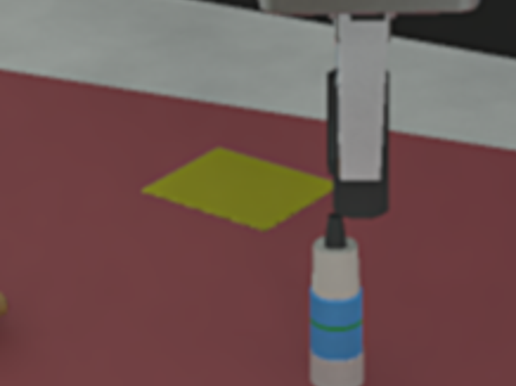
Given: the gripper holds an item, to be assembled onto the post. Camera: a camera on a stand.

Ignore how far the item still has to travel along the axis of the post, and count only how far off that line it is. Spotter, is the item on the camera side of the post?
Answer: No
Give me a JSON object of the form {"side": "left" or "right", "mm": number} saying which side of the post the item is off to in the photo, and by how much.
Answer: {"side": "right", "mm": 7}
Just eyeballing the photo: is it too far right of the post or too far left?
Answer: It's too far right.
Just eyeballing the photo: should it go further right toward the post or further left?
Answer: It should go further left.
